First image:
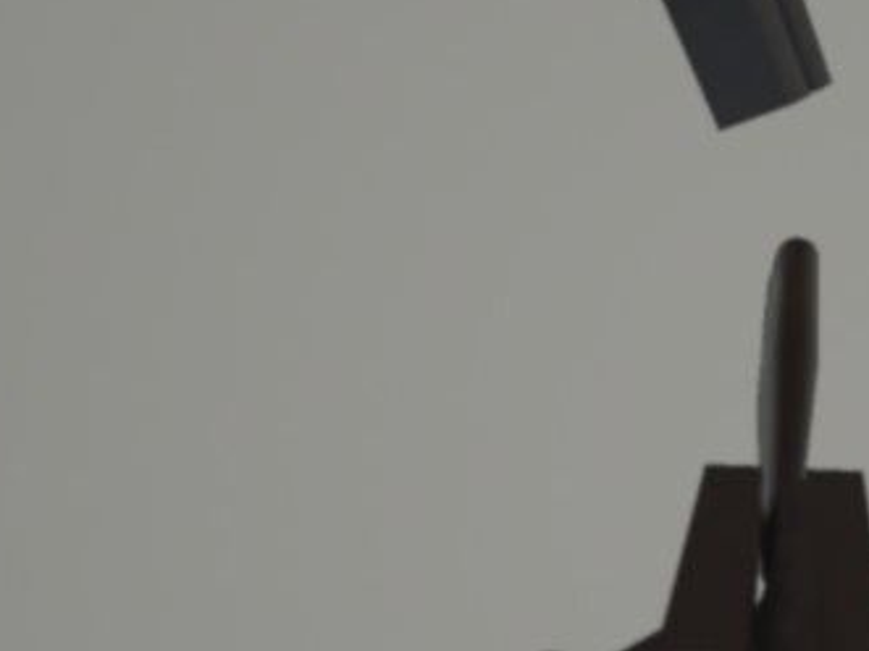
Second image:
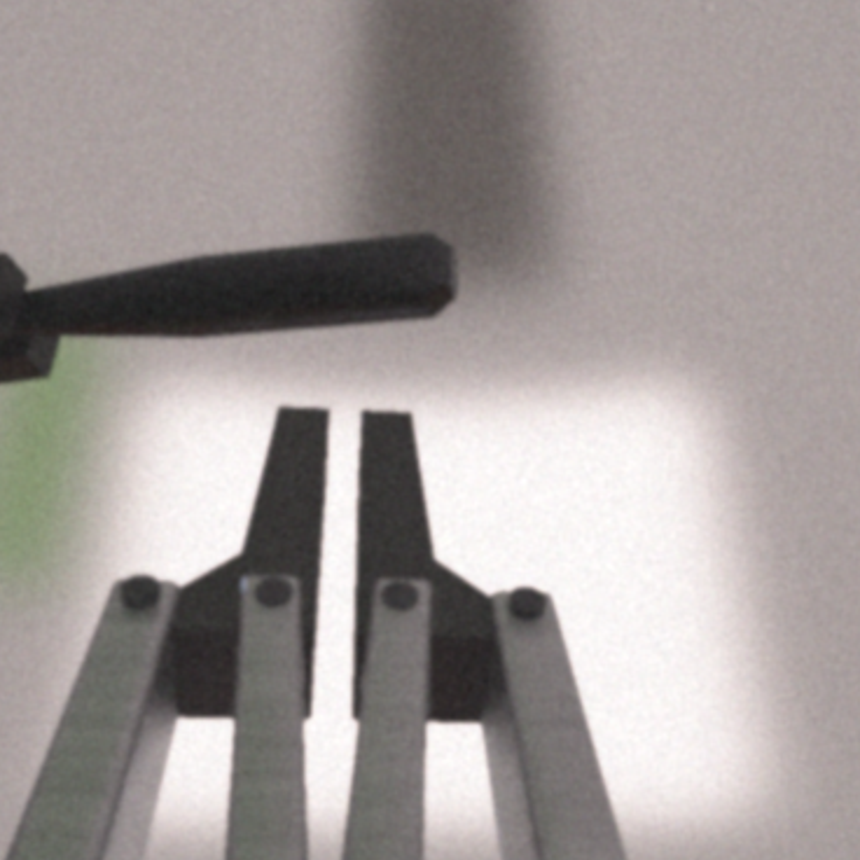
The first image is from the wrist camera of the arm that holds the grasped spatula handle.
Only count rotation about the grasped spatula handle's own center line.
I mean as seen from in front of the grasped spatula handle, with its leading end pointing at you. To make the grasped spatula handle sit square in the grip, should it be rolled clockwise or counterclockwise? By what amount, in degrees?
Clockwise, 12.6 deg
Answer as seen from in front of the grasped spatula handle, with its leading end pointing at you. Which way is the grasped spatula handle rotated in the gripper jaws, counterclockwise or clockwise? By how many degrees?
Counterclockwise, 12.6 deg
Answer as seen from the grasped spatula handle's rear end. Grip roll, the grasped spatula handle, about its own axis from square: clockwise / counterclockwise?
Clockwise
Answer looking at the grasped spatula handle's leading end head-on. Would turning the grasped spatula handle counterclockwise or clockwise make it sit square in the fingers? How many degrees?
Clockwise, 12.6 deg
